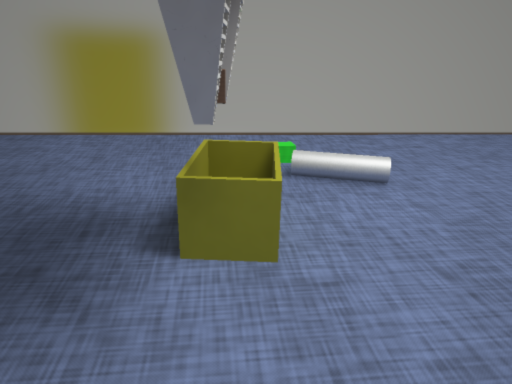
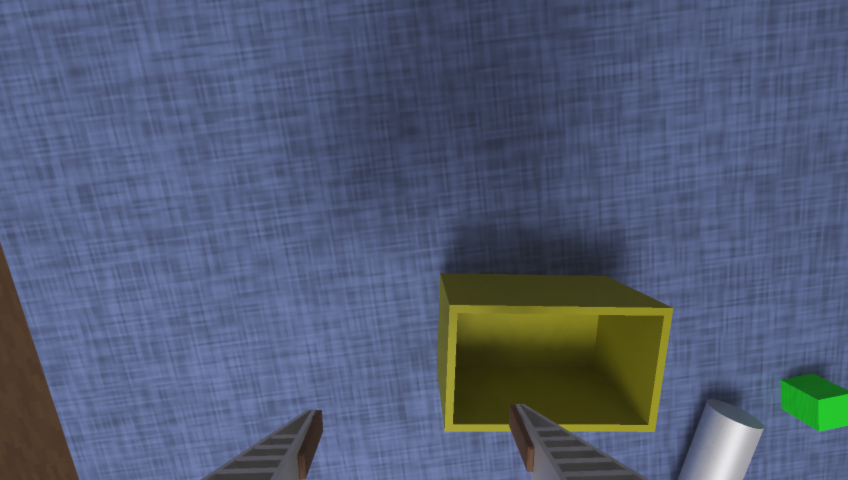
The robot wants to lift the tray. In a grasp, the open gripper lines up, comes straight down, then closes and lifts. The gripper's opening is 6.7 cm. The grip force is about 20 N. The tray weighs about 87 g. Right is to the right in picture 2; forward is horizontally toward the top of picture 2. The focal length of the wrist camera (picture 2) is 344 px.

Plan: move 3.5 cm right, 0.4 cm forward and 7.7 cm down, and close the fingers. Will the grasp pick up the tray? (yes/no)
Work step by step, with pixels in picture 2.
Open fingertips: [418, 321] and [532, 319]
Their height above the table: 2.5 cm
Way in: clear.
The fingers overlap it by 3.3 cm from their tips.
Width at the pads: 0.3 cm
Once gripped, the pads press on it head-on.
Weight: about 87 g
Center of mass: [532, 339], 5.4 cm horizontally from the middle of where it's gripped
The pads can hold that.
Answer: yes
